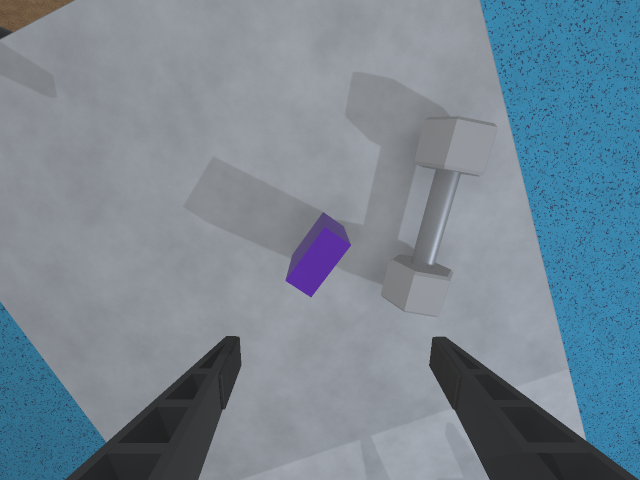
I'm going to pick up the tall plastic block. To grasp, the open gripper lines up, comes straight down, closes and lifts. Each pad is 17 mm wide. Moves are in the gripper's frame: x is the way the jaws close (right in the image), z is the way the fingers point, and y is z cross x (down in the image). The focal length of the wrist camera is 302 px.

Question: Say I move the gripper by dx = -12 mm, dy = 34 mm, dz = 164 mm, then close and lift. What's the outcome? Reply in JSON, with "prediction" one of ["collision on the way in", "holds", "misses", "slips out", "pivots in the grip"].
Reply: {"prediction": "slips out"}
